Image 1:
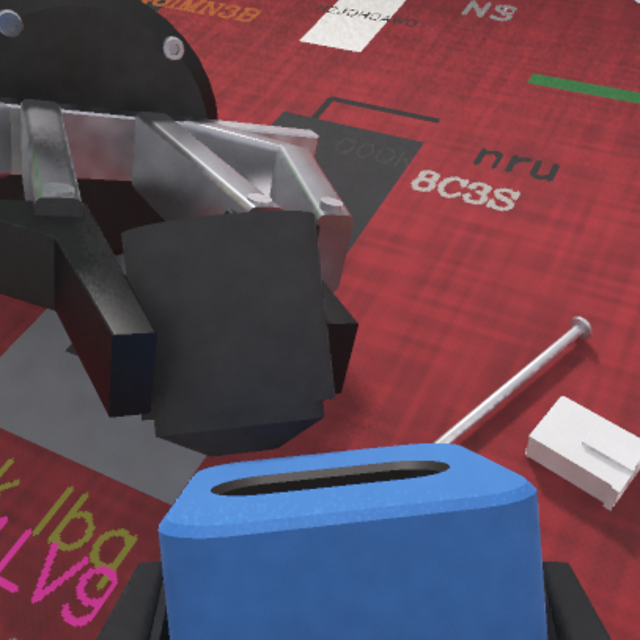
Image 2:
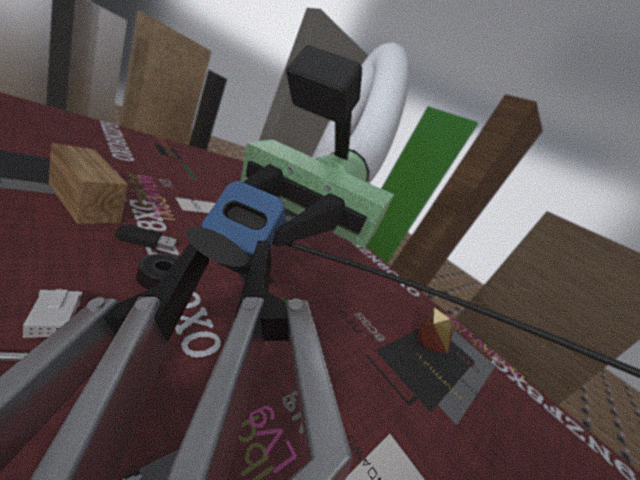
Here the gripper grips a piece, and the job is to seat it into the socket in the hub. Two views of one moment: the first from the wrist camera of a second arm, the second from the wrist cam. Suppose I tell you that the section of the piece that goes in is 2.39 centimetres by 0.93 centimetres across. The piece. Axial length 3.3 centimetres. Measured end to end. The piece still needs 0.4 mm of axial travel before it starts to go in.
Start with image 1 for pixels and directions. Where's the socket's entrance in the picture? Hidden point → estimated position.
(331, 476)
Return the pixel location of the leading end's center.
(243, 452)
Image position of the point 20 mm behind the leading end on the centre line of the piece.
(228, 312)
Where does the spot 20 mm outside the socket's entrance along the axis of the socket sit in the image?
(315, 292)
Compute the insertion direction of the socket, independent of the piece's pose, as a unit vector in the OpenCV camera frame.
[0.09, 0.99, 0.06]
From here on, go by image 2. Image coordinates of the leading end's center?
(238, 262)
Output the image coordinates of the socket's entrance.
(245, 215)
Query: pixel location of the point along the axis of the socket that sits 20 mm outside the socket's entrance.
(235, 196)
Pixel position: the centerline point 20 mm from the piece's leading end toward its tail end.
(226, 253)
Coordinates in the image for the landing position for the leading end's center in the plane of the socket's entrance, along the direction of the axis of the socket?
(238, 262)
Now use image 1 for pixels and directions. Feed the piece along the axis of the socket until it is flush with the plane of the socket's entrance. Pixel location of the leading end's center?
(244, 454)
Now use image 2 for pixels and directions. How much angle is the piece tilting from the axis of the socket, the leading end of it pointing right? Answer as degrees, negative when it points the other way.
1
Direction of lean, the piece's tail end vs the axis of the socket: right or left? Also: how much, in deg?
1 degree left
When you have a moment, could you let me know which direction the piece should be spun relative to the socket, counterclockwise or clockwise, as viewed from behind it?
Counterclockwise
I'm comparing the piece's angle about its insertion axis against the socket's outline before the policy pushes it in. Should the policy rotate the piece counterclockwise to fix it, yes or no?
Yes.
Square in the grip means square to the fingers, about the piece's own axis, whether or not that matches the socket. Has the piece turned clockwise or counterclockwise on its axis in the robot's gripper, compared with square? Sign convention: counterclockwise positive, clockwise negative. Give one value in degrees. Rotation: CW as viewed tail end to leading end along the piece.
-29
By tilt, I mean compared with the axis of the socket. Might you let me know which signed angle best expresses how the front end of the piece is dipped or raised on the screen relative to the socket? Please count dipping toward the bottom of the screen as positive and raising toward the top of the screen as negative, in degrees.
-5°
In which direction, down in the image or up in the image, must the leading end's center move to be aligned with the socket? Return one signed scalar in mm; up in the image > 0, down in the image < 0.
26.7
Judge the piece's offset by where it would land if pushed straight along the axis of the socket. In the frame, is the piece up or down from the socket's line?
It's down from the line in the frame.
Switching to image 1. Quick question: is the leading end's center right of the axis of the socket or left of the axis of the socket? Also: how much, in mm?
10.4 mm left
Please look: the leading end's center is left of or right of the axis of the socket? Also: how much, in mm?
10.4 mm left
